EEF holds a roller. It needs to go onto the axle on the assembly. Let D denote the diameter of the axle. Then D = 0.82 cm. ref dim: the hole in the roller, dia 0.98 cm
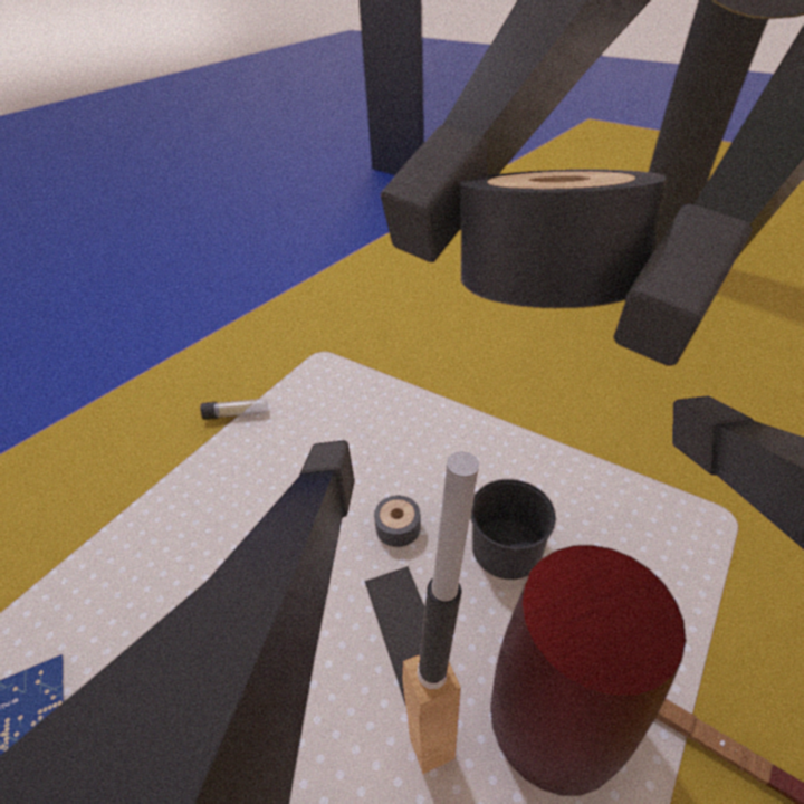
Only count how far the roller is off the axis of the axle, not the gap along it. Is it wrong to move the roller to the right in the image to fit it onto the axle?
Yes
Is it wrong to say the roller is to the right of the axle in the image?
No
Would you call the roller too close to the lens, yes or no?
Yes
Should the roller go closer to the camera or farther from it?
Farther
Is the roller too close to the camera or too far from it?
Too close
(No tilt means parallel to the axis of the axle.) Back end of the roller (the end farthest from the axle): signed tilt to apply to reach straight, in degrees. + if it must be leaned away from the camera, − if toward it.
-12°
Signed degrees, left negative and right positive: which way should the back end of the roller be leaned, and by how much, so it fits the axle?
+8°
